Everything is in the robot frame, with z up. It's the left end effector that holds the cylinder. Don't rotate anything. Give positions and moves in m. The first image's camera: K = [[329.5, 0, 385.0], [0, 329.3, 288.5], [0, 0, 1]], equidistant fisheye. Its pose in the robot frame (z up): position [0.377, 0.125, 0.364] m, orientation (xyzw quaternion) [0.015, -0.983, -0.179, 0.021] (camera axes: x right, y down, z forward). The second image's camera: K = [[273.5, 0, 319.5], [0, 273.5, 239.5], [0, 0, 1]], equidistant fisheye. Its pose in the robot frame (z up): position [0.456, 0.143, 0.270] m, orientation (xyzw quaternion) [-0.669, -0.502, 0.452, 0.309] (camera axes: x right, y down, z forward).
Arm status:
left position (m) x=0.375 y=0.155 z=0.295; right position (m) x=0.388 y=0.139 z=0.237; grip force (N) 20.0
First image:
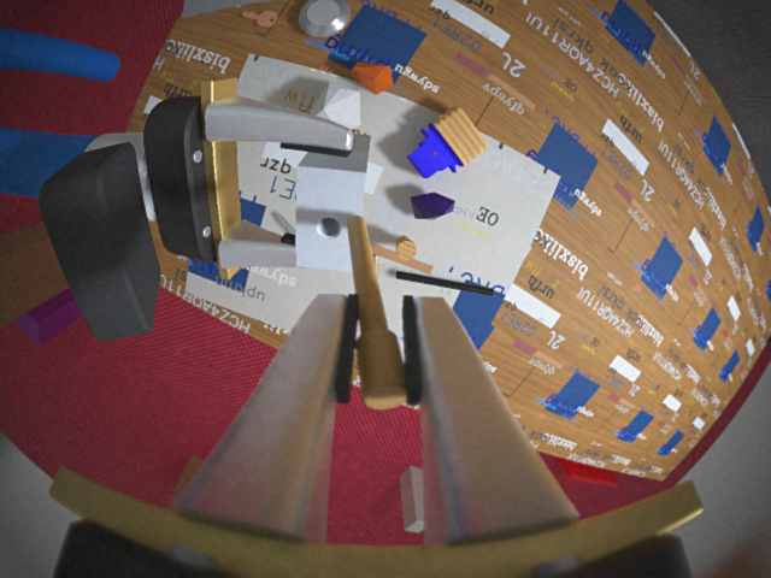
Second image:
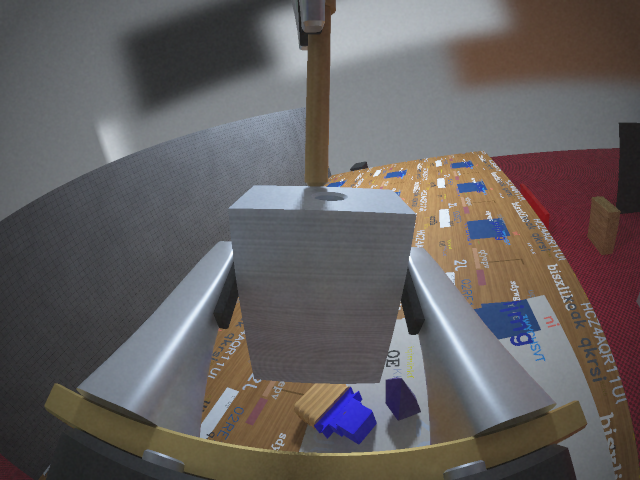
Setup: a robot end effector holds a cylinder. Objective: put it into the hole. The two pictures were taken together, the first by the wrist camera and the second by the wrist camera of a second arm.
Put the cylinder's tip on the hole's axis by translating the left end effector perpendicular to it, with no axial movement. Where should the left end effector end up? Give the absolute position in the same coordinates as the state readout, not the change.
x=0.384 y=0.157 z=0.294

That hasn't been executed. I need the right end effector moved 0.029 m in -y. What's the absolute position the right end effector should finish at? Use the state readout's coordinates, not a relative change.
x=0.388 y=0.110 z=0.237
